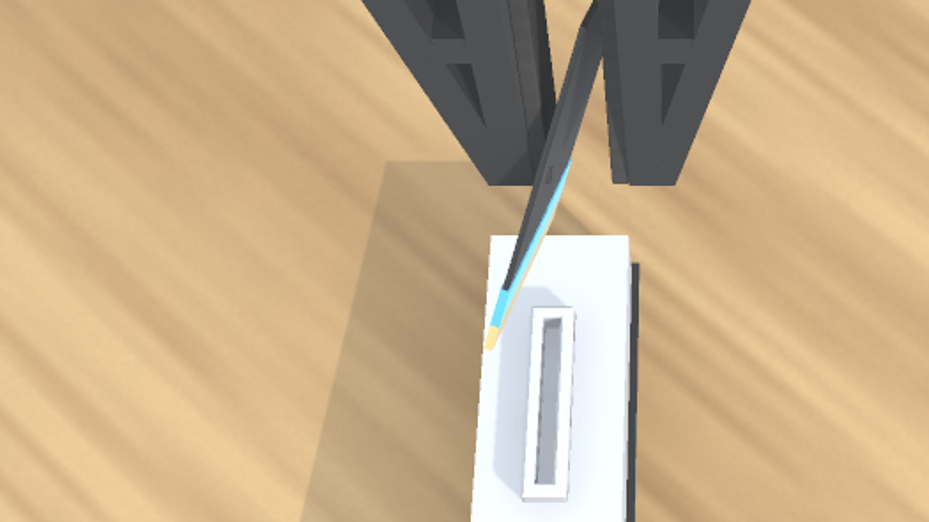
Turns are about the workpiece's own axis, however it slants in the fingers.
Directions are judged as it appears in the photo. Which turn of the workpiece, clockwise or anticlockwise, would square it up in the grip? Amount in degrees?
anticlockwise, 14.9°

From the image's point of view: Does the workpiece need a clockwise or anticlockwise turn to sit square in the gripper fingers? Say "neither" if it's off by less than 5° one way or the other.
anticlockwise
